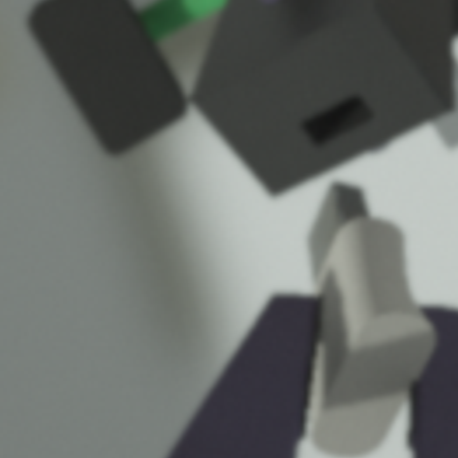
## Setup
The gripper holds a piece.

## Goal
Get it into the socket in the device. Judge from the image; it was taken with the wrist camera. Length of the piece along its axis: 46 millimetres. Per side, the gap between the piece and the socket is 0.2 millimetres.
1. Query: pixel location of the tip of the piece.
(334, 213)

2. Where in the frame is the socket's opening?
(337, 121)

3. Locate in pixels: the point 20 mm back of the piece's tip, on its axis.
(348, 281)

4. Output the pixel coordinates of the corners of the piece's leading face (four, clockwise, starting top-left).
(331, 178), (364, 187), (338, 247), (305, 239)

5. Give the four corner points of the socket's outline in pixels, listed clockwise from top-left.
(298, 124), (358, 94), (376, 118), (317, 148)

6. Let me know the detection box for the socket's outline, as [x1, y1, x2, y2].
[298, 94, 376, 148]

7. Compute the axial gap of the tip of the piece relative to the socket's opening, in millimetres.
30.3

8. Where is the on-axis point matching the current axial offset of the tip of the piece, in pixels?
(323, 220)

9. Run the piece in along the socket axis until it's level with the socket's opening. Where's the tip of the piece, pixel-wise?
(347, 115)

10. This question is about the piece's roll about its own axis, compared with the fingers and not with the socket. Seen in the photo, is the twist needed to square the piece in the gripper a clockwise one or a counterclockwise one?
It's a counterclockwise twist.

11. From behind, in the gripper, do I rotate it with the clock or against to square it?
against

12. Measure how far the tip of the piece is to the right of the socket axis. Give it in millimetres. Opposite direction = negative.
1.8

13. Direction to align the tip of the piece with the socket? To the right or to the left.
left

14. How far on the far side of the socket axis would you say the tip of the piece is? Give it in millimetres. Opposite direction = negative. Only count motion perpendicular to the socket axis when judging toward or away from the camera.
-1.8

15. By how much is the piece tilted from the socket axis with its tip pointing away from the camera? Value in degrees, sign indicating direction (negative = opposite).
8

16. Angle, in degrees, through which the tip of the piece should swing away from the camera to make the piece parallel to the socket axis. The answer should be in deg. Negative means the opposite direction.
-8

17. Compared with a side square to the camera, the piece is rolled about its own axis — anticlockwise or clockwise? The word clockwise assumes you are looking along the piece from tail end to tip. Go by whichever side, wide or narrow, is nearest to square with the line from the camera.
clockwise

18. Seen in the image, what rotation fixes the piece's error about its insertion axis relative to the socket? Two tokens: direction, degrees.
clockwise 36

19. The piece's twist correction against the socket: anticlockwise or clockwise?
The twist correction is clockwise.

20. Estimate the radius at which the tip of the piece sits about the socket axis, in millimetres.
2.5
